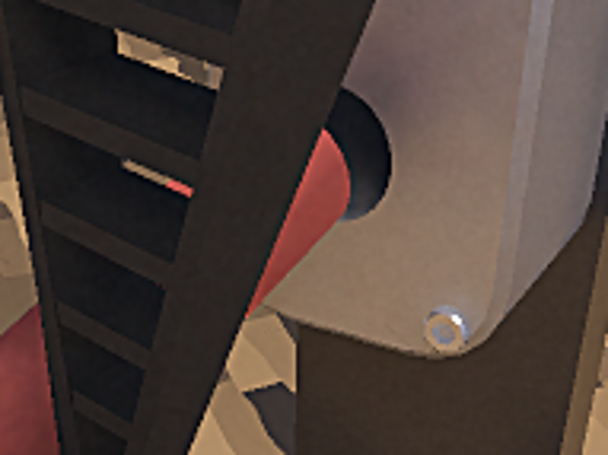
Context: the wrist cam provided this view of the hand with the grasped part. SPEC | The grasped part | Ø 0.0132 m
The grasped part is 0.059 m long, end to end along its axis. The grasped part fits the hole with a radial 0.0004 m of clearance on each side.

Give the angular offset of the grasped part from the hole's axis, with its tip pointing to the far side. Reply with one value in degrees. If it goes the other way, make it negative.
-8
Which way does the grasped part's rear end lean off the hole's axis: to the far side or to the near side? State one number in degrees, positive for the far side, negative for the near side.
8
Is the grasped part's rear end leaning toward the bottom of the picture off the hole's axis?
yes
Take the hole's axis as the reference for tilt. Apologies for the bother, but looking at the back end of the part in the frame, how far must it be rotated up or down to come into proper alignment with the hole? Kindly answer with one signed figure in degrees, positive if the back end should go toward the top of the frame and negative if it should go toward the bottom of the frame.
+5°
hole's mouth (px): (327, 153)
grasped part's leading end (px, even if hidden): (295, 164)
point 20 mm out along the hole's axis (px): (223, 237)
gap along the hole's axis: 5.9 mm
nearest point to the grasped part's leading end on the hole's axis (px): (299, 176)
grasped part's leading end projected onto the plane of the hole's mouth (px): (323, 141)
